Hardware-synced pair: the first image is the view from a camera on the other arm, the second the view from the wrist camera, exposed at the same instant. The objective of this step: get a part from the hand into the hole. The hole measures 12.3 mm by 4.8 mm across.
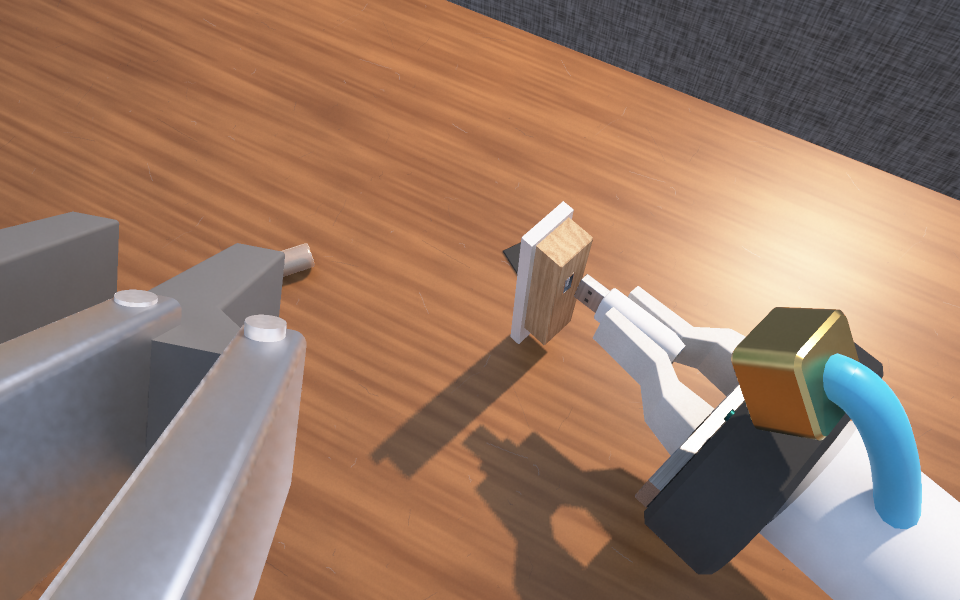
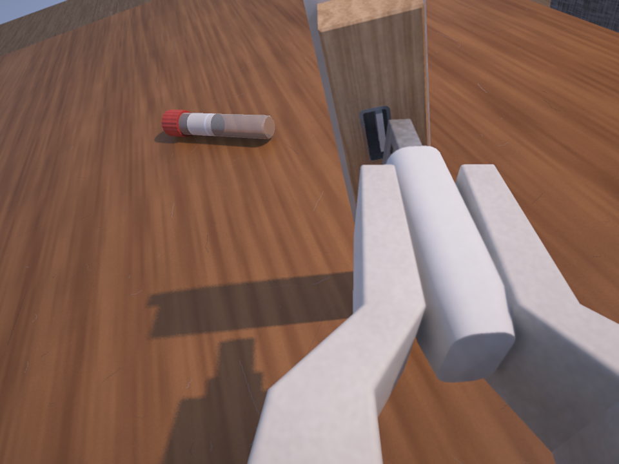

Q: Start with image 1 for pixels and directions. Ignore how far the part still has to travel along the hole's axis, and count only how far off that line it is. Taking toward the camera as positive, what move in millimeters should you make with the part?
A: 1.5 mm
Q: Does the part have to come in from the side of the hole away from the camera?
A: Yes
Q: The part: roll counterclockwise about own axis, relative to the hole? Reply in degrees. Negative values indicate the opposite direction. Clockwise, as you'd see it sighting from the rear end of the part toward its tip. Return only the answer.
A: -13
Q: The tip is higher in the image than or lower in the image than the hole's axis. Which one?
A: higher
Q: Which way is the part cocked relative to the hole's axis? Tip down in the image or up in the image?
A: down
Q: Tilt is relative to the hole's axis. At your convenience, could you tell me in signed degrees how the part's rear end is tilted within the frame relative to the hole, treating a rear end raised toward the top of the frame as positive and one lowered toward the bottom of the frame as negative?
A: +4°
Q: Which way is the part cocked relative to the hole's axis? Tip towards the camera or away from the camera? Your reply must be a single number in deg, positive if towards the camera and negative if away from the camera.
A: 2
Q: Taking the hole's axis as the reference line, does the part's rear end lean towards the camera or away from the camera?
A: away
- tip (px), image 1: (580,285)
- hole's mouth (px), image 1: (568,283)
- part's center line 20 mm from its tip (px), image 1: (619,314)
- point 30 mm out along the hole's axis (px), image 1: (624,332)
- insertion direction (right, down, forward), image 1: [-0.70, -0.65, 0.31]
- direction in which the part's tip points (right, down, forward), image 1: [-0.75, -0.60, 0.28]
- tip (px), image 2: (395,144)
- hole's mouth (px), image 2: (377,136)
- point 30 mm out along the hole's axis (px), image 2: (397,240)
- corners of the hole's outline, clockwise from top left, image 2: (362,113), (386,108), (391,156), (370,160)
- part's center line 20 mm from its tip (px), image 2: (419,210)
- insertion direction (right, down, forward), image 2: [0.00, -0.73, 0.69]
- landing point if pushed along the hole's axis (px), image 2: (392,134)
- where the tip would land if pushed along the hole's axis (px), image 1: (573,279)
